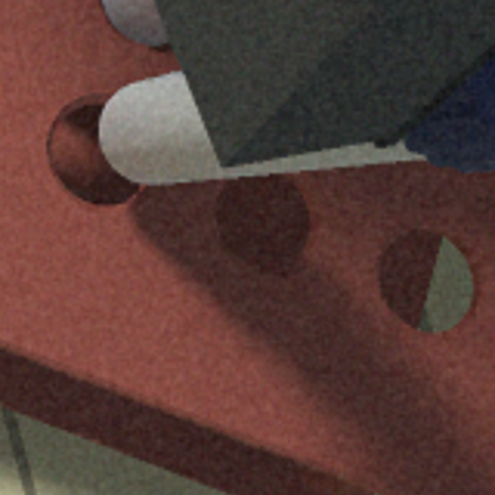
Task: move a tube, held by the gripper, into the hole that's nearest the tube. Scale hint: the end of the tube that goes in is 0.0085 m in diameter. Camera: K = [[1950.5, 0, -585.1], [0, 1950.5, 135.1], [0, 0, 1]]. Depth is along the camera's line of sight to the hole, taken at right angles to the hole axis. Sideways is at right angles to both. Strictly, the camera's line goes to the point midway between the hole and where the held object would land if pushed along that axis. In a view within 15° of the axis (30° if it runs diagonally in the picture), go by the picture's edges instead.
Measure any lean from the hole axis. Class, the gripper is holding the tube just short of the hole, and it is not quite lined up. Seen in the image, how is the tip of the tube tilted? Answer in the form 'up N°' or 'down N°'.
up 5°
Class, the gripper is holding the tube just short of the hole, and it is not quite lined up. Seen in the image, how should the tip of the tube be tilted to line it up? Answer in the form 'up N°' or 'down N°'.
down 5°
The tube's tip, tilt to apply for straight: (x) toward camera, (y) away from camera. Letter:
x
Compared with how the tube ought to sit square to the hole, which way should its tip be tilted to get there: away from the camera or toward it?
Toward it
